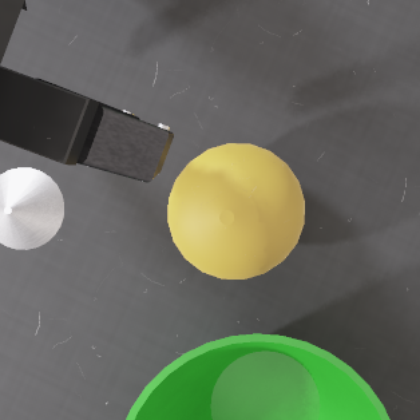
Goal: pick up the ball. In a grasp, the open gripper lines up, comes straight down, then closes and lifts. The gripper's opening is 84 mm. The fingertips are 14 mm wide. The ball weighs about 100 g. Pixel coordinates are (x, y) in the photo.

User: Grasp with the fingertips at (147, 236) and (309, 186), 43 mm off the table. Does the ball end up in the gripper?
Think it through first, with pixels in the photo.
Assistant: Way in: clear.
The fingers overlap it by 26 mm from their tips.
Width at the pads: 66 mm
Once gripped, the pads press on it about 10° from head-on.
Weight: about 100 g
Center of mass: (238, 210), 1 mm horizontally from the middle of where it's gripped
The pads can hold that.
Answer: Yes
